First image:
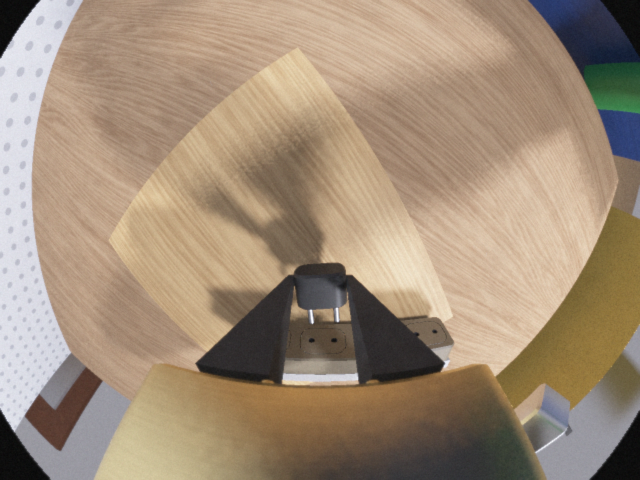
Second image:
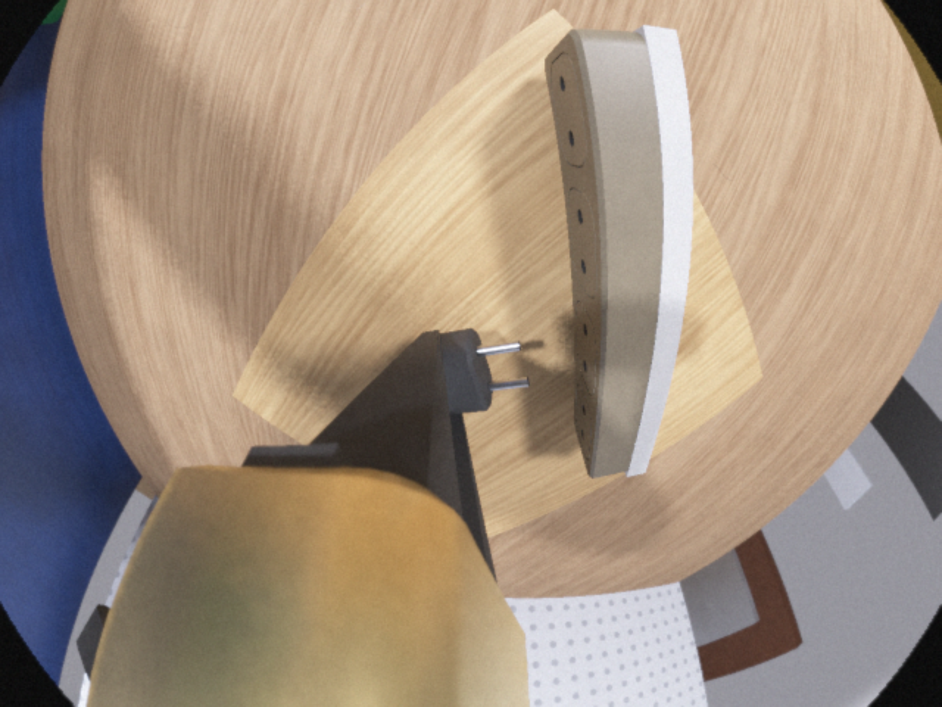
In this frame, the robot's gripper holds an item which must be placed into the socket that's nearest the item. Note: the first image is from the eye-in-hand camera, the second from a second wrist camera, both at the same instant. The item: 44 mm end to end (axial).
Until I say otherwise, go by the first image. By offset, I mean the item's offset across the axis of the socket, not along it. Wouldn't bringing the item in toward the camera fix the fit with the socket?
No
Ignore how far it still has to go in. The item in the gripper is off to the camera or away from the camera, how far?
To the camera, 5 mm.
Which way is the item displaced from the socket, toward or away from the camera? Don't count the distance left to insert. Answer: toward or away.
toward
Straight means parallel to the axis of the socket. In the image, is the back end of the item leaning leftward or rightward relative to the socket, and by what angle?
Leftward, 5.0°
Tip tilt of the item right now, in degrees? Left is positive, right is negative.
-5.0°
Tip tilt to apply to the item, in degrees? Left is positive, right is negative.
+5.0°
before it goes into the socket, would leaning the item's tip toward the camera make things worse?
yes
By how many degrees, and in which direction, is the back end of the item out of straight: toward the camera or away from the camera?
7.4°, away from the camera
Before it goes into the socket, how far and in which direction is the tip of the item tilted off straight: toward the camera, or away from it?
7.4° toward the camera
